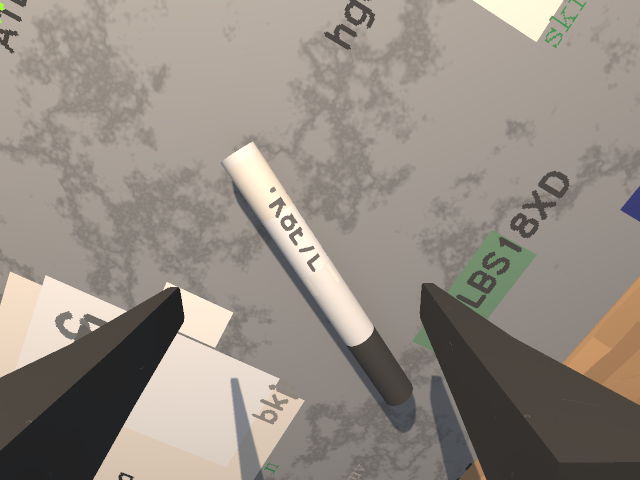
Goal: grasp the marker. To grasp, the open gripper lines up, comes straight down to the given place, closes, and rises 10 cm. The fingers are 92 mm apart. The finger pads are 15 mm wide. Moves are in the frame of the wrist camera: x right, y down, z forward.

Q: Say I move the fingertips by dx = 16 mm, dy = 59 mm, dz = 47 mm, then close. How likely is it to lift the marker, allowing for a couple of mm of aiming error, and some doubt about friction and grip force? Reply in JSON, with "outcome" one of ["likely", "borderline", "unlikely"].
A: {"outcome": "unlikely"}
